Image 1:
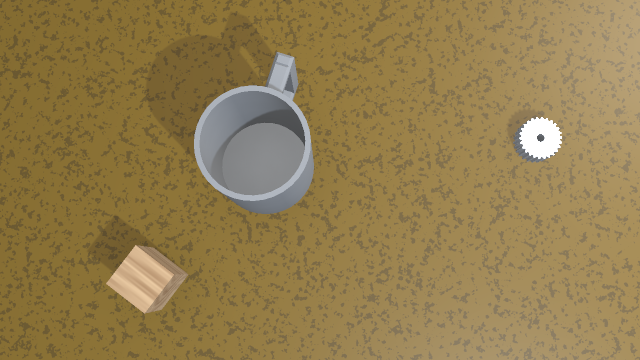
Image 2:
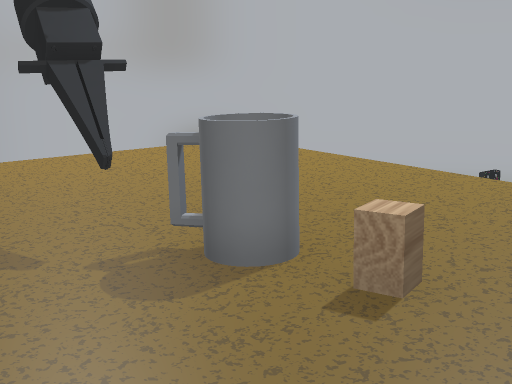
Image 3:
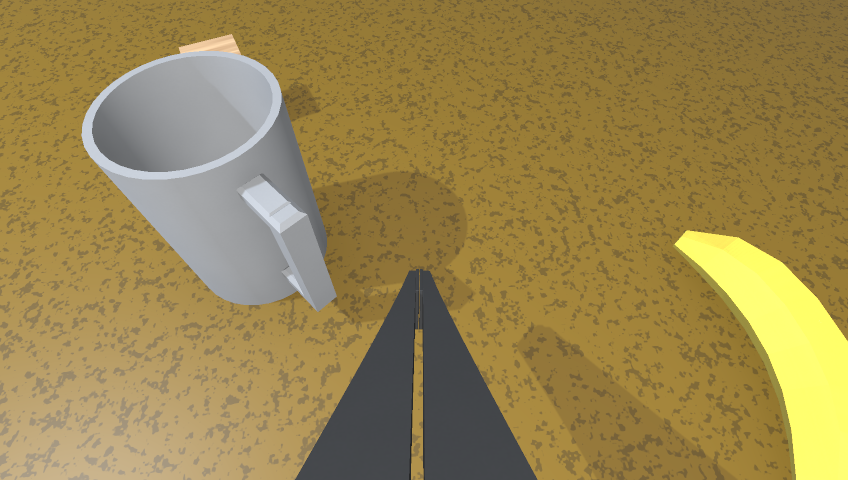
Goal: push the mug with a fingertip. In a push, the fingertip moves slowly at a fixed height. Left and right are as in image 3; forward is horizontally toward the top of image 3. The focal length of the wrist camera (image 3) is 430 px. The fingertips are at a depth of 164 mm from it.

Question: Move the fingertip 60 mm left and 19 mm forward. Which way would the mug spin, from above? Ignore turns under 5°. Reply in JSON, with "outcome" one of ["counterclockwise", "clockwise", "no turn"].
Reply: {"outcome": "clockwise"}
